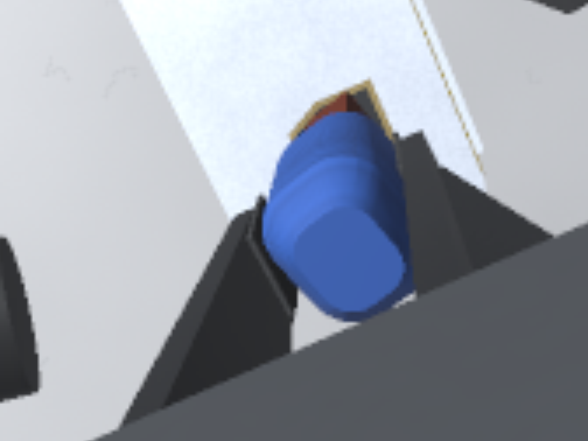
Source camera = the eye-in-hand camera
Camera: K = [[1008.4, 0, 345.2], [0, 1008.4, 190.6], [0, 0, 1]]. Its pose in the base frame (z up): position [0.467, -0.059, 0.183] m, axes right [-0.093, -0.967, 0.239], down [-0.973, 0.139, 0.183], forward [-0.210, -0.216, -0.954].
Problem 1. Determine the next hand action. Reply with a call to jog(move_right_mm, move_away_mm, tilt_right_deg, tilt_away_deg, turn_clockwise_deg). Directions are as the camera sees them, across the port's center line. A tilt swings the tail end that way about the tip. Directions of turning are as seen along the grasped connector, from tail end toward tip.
jog(0.0, 0.0, 0, 0, 16)
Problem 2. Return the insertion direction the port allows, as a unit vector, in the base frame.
[0.09, -0.26, -0.96]
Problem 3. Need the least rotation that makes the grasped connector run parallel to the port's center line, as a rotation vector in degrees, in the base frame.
[0, 0, 0]
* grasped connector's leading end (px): [350, 155]
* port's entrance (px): [350, 155]
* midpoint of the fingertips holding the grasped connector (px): [345, 200]
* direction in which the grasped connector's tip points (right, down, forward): [0.01, -0.30, 0.95]
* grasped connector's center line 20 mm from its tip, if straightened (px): [349, 196]
